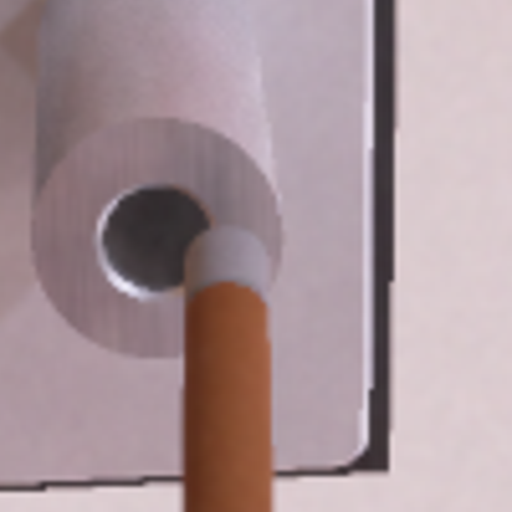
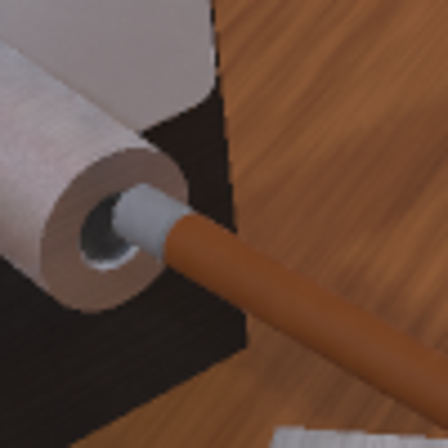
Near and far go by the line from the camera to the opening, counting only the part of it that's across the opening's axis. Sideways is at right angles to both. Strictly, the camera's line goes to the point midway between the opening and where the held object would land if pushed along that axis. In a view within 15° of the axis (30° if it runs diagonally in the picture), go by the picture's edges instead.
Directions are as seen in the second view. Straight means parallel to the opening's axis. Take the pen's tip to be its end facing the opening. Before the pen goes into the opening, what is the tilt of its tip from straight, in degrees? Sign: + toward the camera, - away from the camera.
+6.6°
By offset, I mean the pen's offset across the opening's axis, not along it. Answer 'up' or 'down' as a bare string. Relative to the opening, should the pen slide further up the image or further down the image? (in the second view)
down
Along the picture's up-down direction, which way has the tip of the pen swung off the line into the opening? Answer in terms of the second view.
Downward
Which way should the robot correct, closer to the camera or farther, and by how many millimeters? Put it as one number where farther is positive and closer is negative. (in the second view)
+4.9 mm
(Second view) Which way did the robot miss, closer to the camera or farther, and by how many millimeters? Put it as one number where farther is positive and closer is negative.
-4.9 mm
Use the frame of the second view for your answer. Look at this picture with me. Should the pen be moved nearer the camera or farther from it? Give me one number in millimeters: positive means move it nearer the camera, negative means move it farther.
-4.9 mm
